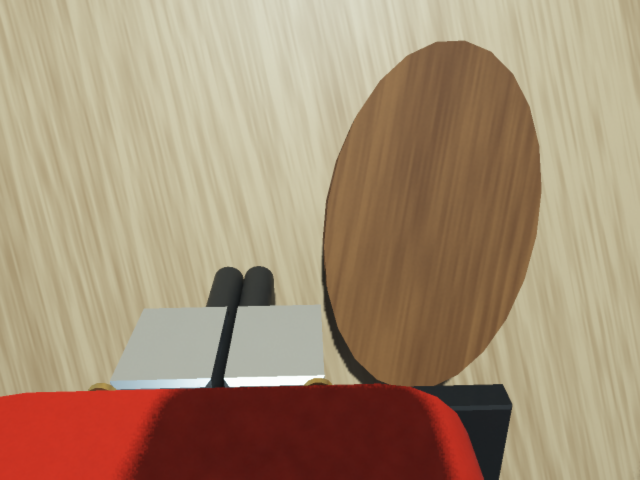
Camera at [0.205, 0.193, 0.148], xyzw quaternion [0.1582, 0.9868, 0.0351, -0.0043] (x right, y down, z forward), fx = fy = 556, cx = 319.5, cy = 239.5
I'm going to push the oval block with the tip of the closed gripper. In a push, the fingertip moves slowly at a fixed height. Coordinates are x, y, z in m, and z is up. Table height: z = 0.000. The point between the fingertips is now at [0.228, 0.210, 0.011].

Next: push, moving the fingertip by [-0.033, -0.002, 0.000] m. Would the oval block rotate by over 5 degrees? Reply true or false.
false

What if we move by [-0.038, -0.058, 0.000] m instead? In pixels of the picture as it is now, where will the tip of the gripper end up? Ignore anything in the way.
[318, 22]
